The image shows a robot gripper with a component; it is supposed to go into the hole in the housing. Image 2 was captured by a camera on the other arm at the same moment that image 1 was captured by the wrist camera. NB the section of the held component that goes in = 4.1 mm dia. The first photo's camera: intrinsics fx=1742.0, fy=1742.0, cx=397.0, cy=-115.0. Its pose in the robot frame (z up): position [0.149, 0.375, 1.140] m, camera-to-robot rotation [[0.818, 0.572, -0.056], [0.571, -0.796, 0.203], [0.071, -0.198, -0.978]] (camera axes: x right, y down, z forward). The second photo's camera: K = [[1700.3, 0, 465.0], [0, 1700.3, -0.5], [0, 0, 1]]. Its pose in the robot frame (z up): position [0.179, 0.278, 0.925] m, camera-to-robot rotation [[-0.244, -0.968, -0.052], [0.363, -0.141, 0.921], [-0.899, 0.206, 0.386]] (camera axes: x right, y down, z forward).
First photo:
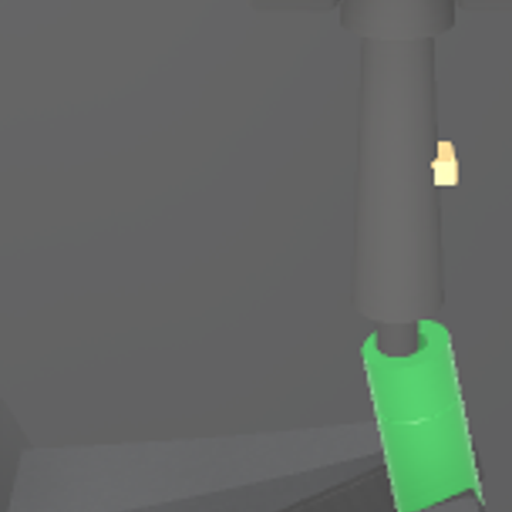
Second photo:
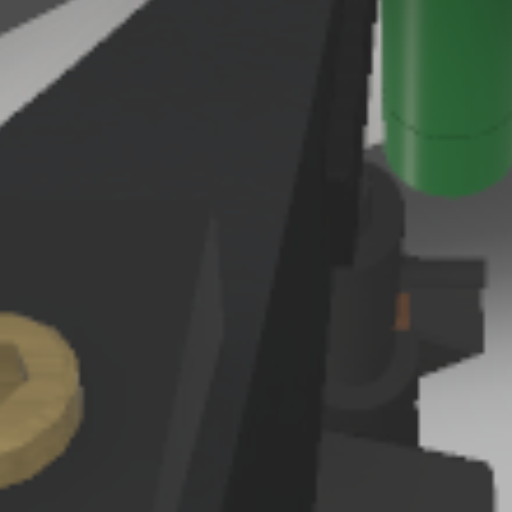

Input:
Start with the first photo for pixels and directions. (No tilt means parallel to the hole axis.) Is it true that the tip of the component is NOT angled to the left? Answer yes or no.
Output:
no

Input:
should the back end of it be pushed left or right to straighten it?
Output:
left

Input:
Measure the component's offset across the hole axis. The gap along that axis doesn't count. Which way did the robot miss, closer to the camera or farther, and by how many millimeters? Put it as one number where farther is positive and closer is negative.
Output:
-7.0 mm

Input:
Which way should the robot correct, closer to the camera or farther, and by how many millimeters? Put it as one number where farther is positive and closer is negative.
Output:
+7.0 mm
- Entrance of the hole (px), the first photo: (405, 343)
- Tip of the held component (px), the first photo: (397, 346)
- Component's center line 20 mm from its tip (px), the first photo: (397, 143)
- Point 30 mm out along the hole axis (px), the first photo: (344, 55)
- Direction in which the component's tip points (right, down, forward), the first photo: [0.00, 0.96, 0.27]
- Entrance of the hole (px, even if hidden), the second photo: (450, 141)
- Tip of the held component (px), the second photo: (339, 183)
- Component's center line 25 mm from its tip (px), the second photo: (353, 320)
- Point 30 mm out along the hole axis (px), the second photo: (444, 380)
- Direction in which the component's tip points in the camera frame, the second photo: [0.02, -0.51, -0.86]
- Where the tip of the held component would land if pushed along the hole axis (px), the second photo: (336, 145)
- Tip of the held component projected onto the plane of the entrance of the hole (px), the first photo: (405, 384)

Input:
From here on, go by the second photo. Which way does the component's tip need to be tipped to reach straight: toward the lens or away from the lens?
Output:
Away from the lens, by 10.7°.

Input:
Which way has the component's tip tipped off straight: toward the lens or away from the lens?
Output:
Toward the lens, by 10.7°.
